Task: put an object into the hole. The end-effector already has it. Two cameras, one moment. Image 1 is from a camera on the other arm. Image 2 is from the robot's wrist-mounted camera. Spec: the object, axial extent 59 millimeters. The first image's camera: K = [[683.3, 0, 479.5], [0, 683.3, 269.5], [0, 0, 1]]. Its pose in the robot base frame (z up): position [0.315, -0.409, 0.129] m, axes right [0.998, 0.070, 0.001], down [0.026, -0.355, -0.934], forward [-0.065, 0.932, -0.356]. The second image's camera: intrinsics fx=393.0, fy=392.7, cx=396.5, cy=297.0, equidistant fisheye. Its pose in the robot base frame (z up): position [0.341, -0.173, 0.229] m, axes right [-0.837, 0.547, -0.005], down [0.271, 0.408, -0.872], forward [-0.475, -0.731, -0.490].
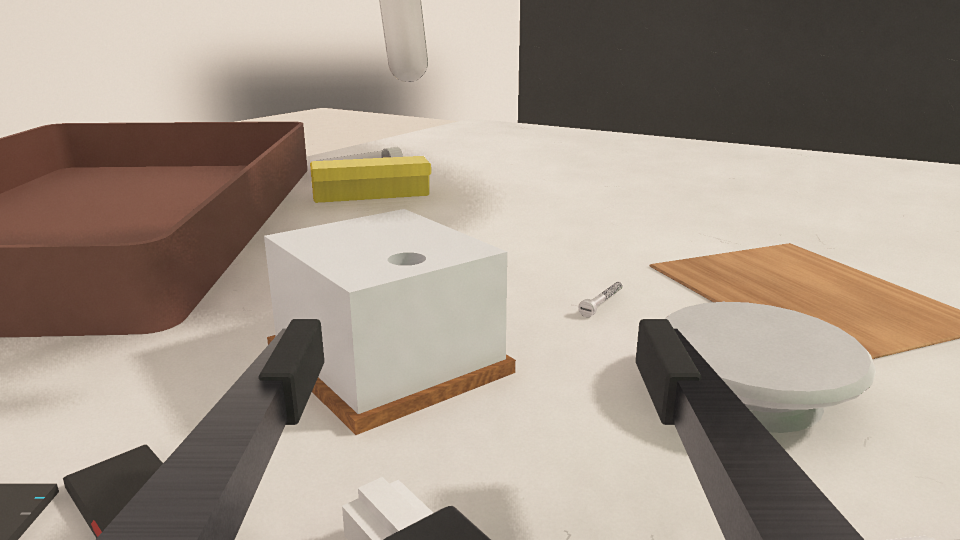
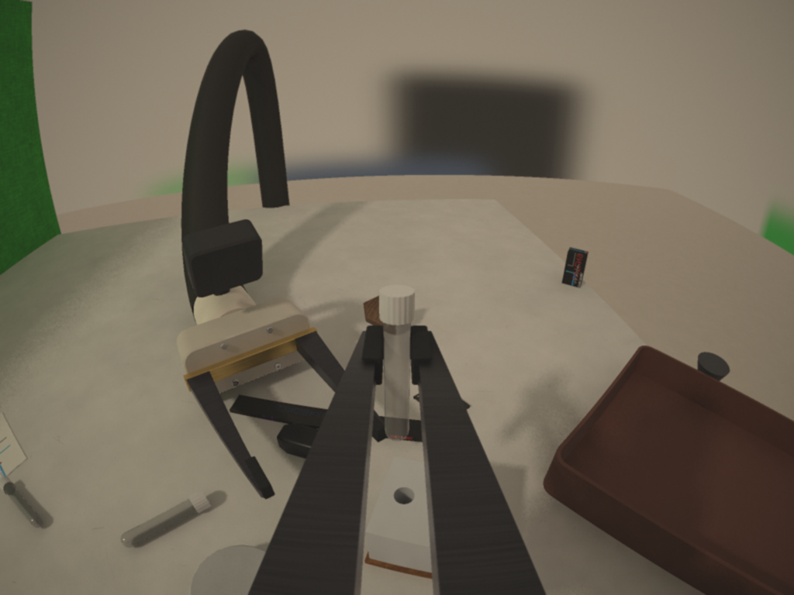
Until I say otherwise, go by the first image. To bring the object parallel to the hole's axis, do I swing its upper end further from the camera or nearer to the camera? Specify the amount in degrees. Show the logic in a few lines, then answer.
If it were straight, the object would be seen about 85° from end-on
It's seen about 79° from end-on
Its upper end leans 85 - 79 = 6° nearer to the camera, so its lower end points further from the camera
=> Further, 6 deg

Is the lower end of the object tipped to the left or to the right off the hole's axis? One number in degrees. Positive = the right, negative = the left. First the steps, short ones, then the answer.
Lower end at [410, 81]
10 mm back along its center line: [404, 34]
If it were straight, that would be at [408, 34]
The difference has a component of 4.5 px to the left
At about 4.66 px/mm, that's 4.5 / 4.66 = 1.0 mm
Its upper end leans asin(1.0 / 10) = 6° that way, so its lower end points to the right
=> 6

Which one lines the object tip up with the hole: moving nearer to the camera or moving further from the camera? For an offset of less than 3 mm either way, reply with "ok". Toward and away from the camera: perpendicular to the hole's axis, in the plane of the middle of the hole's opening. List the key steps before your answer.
The first image: lower end at [410, 81], hole at [406, 258]
The second image: lower end at [396, 438], hole at [404, 495]
Let g be the gap along the axis, d the offset away from the first image's camera, and s the offset to the right in the first image
s ≈ 2.4 mm
In the first image it looks 39.2 mm out along the axis: 0.94 g + 0.34 d = 39.2
In the second image it looks 22.0 mm out along the axis: 0.53 g - 0.61 d - 0.6 s = 22.0
Solving: g = 42.3 mm, d = -1.7 mm
=> ok

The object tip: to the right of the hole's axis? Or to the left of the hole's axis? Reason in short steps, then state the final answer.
Lower end at [410, 81], hole at [406, 258]
Gap along the axis ≈ 42.3 mm
Pushed straight in, it lands at [416, 261]
Its miss has a component of 9.8 px to the right
Scale that way ≈ 4.11 px/mm
Offset = 9.8 / 4.11 = 2.4 mm
=> Right

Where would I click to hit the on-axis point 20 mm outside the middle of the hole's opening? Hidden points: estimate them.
[403, 178]

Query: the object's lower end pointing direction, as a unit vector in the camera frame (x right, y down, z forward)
[0.08, 0.89, 0.45]

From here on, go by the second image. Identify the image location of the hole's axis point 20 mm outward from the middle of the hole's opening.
[404, 471]

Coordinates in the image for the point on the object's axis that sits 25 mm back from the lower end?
[396, 384]

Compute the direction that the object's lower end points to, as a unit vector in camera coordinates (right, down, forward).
[0.00, 0.93, 0.37]

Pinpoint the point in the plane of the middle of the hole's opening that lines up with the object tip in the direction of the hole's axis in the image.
[397, 496]
